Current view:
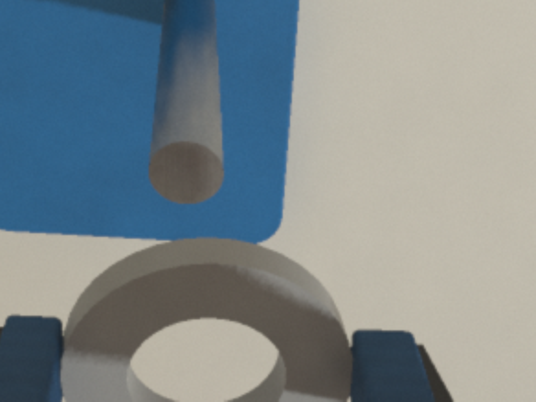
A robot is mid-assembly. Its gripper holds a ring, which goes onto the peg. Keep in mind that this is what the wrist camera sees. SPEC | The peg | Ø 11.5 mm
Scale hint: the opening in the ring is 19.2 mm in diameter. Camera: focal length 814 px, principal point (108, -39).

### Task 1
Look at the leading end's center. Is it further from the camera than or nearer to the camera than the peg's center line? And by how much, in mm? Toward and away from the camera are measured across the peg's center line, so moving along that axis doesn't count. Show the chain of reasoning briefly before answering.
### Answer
Leading end at (202, 348), peg at (185, 173)
Gap along the axis ≈ 26.3 mm
Pushed straight on, it lands at (201, 213)
Its miss has a component of 39.3 px further from the camera
Scale that way ≈ 5.34 px/mm
Offset = 39.3 / 5.34 = 7.4 mm
Answer: 7.4 mm further

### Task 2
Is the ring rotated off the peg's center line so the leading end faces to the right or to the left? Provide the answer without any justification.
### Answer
Left

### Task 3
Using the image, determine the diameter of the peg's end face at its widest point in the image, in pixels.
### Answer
75

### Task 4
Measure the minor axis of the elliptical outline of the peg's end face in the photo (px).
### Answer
62

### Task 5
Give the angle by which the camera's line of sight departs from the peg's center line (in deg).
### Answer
36

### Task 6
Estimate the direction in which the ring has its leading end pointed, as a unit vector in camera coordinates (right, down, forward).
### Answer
[0.02, -0.37, 0.93]

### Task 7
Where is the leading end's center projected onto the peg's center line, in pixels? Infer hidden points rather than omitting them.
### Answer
(182, 302)
